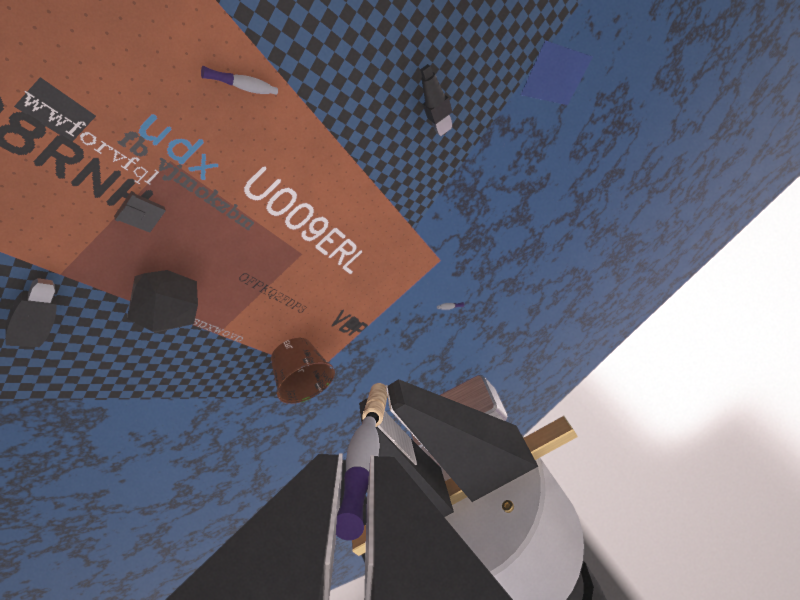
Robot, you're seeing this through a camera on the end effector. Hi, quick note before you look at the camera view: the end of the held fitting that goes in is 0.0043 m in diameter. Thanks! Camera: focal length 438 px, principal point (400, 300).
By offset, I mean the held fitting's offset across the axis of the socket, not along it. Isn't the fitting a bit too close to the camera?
Yes
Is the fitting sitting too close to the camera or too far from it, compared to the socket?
Too close
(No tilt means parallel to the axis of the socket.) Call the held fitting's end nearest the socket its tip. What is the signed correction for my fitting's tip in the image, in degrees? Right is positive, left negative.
2°
